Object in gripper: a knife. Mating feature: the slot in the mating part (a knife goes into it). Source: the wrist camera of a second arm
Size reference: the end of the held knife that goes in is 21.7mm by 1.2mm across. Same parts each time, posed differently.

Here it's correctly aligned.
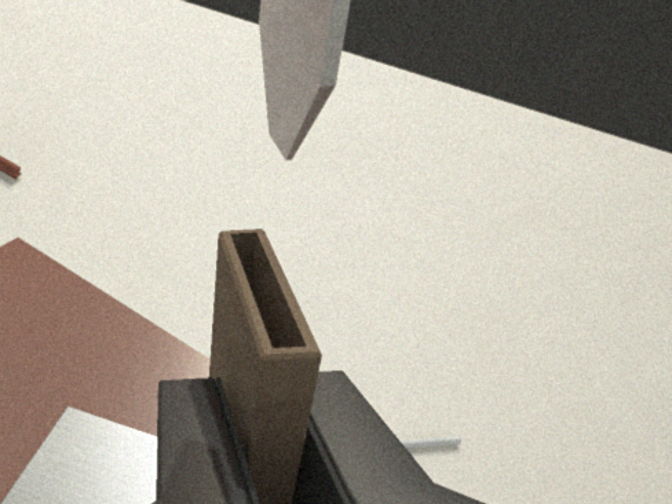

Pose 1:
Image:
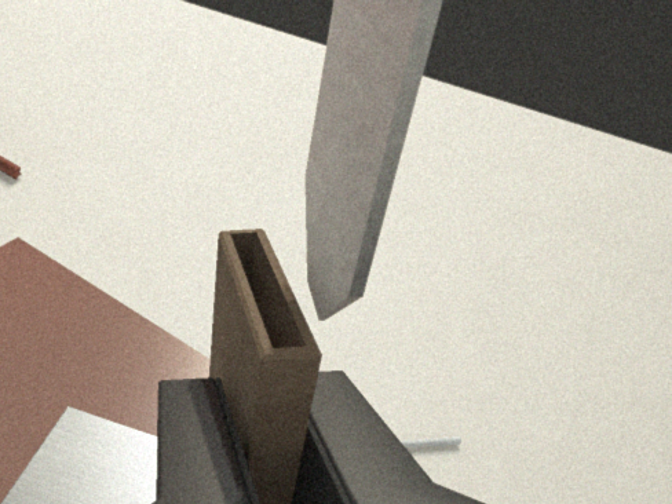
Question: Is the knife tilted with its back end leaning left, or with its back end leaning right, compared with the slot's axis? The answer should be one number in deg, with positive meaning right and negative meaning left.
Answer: 0.8

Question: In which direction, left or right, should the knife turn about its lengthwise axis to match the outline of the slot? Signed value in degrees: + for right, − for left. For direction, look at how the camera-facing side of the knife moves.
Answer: 4.7
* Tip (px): (315, 300)
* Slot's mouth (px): (263, 282)

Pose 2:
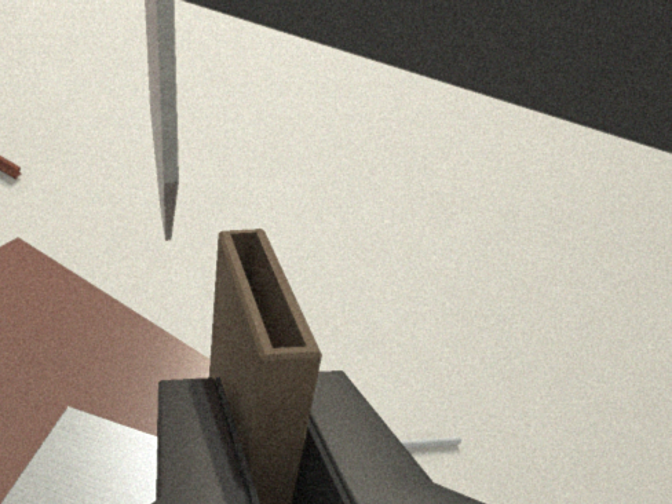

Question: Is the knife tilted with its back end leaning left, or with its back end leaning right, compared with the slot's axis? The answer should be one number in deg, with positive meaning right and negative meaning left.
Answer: -2.8

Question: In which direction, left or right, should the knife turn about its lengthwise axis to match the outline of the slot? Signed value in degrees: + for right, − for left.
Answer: 1.5
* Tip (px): (165, 225)
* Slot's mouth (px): (263, 282)
